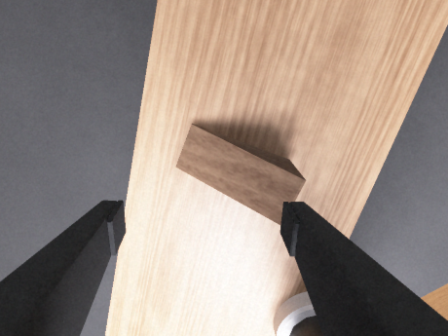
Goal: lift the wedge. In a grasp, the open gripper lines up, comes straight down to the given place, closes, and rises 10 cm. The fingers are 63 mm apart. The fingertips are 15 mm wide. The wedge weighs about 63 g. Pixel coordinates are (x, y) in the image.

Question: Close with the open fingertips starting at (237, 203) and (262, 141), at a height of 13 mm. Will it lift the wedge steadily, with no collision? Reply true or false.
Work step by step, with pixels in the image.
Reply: Way in: clear.
The fingers overlap it by 23 mm from their tips.
Width at the pads: 43 mm
Once gripped, the pads press on it head-on.
Weight: about 63 g
Center of mass: (249, 174), 1 mm horizontally from the middle of where it's gripped
The pads can hold that.
Answer: true
